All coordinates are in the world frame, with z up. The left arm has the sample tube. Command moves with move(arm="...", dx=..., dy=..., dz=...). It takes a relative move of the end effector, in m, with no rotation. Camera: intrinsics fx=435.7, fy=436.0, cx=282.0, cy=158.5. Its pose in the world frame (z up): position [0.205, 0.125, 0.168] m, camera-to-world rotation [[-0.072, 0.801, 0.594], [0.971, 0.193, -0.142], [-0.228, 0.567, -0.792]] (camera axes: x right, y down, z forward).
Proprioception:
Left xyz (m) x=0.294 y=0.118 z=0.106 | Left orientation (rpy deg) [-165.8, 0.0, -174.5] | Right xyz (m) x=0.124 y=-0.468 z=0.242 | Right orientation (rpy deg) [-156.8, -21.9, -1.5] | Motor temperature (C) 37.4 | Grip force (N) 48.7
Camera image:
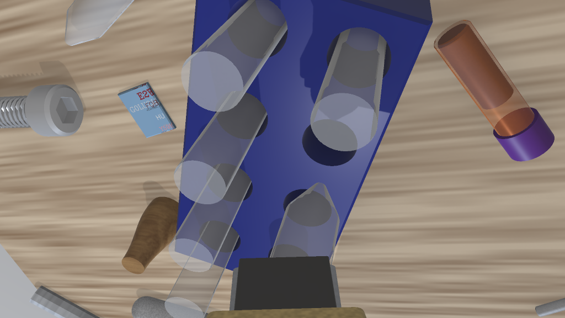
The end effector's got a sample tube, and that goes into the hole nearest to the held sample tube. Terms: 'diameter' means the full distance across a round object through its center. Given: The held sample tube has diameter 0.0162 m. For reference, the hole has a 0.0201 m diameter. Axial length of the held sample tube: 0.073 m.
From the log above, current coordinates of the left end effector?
x=0.294 y=0.118 z=0.106
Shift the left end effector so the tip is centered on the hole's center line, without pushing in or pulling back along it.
move(arm="left", dx=-0.001, dy=-0.001, dz=0.000)
